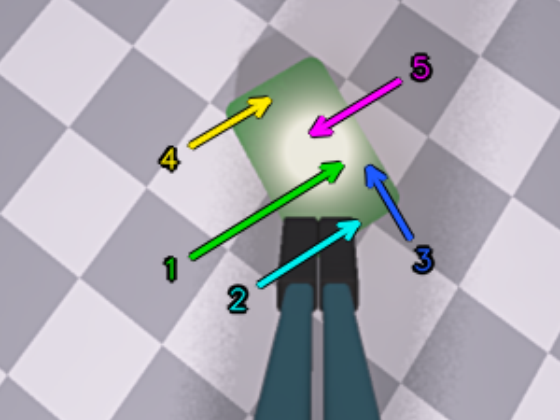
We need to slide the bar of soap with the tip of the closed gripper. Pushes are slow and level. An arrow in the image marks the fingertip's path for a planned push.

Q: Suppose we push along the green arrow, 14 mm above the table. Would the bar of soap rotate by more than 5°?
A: Yes.
